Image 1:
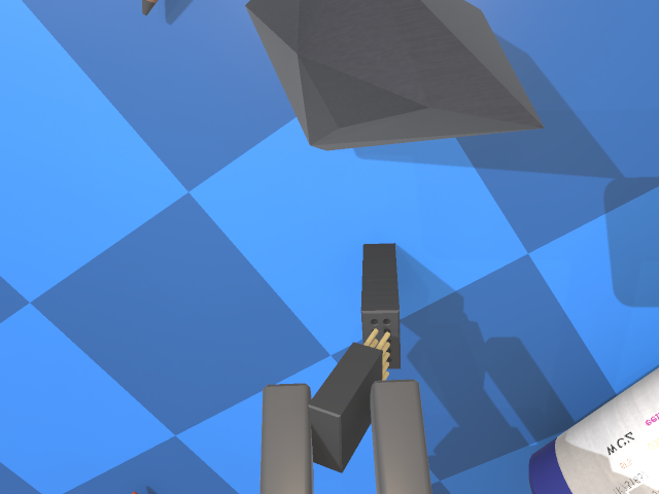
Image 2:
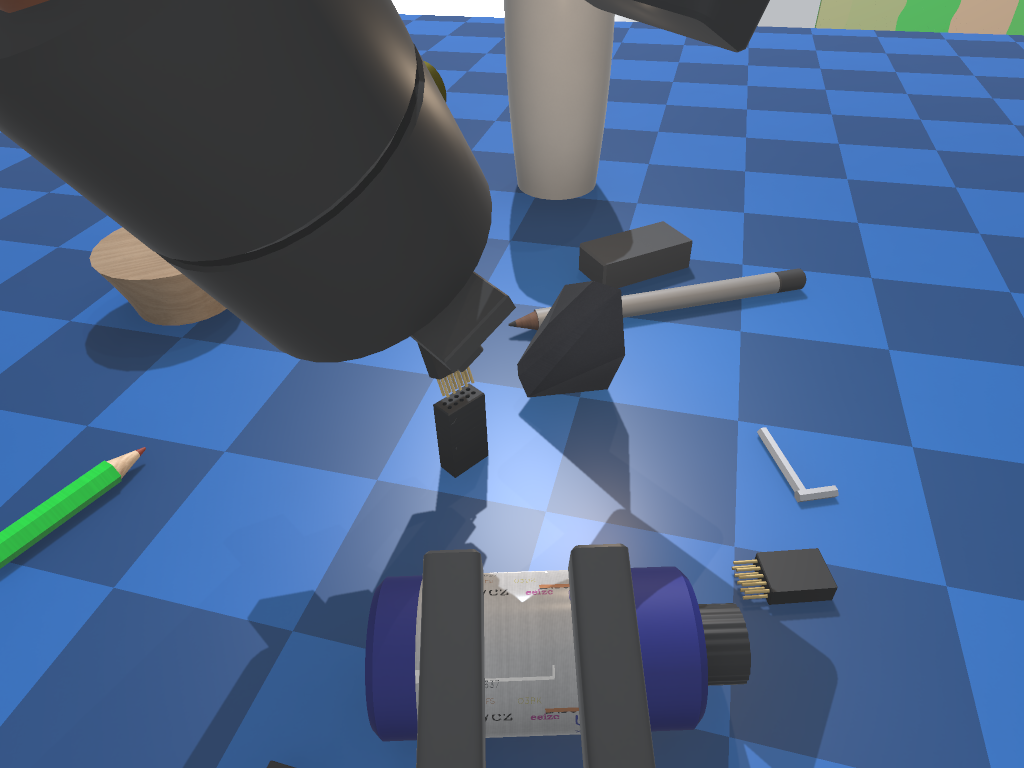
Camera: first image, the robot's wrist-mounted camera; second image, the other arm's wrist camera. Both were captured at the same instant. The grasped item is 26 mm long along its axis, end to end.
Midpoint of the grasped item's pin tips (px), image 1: (381, 352)
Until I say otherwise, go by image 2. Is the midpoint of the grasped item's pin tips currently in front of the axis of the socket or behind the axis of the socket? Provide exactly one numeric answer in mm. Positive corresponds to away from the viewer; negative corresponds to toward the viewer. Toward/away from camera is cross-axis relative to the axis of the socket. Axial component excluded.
0
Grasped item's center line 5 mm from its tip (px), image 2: (453, 375)
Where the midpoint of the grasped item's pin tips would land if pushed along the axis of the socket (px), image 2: (459, 397)
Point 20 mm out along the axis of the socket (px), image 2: (454, 348)
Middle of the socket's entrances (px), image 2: (458, 398)
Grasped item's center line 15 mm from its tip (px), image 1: (351, 399)
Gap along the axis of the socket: 4 mm
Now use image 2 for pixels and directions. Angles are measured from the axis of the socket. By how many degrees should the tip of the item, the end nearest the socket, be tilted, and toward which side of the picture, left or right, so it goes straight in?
13° to the left
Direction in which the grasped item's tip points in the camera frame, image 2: [0.28, 0.89, 0.35]
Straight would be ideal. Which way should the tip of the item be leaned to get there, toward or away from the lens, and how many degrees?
Away from the lens, 19°
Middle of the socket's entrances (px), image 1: (381, 341)
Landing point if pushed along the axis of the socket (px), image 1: (381, 341)
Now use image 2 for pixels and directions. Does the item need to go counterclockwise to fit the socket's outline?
Yes
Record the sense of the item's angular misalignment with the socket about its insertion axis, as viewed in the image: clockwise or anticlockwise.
clockwise
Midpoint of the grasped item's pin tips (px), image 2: (458, 389)
